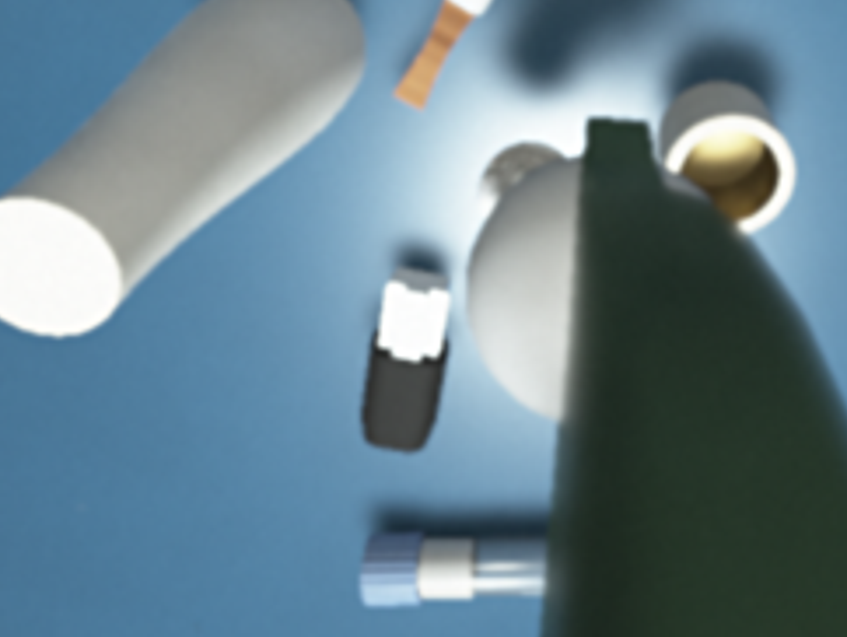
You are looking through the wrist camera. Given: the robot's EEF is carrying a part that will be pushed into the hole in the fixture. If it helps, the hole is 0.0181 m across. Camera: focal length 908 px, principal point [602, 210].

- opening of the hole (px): [729, 178]
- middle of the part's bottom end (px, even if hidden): [526, 186]
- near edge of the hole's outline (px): [726, 129]
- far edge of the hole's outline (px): [732, 224]
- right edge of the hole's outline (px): [781, 172]
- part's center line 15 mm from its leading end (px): [552, 220]
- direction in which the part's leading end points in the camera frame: [-0.33, -0.36, 0.87]
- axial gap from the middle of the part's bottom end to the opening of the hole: 7 mm
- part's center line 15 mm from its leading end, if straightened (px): [520, 227]
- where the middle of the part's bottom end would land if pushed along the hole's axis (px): [528, 169]
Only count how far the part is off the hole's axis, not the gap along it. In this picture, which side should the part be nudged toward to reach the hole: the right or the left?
It should be nudged toward the right.
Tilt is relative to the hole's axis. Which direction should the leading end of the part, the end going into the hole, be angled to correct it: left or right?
right
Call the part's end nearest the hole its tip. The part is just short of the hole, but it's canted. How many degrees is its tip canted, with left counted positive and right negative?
+19°
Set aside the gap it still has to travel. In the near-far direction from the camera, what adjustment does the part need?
Move it farther from the camera.
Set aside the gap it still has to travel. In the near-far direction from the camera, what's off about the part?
It's too near the camera.
